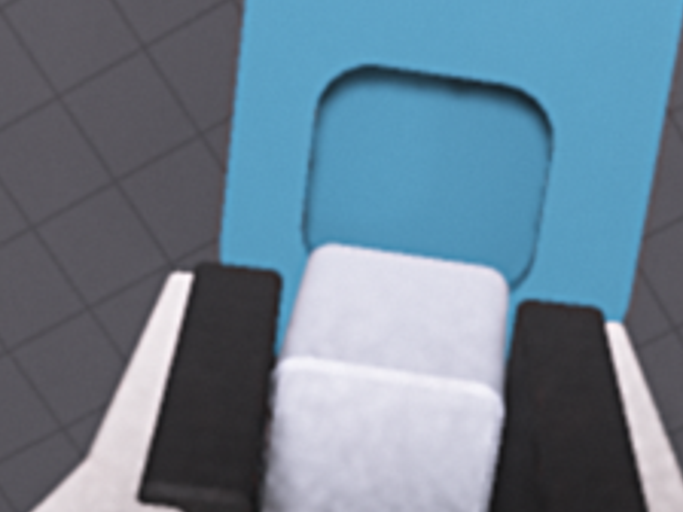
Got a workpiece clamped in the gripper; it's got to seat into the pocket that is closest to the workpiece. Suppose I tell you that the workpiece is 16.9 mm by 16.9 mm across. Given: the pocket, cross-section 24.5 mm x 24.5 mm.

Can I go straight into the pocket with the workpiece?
Yes. It's lined up and straight, so slide it straight in.
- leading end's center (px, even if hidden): (398, 344)
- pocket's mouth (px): (425, 186)
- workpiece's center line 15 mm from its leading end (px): (382, 432)
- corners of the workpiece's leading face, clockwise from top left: (316, 246), (503, 273), (476, 439), (296, 411)
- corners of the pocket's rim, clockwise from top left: (321, 56), (562, 91), (525, 311), (294, 276)
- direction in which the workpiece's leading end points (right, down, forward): [0.07, -0.32, 0.95]
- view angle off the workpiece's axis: 27°
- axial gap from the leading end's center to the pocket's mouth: 33.6 mm
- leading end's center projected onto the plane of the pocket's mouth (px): (423, 197)
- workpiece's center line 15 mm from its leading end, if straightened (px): (382, 432)
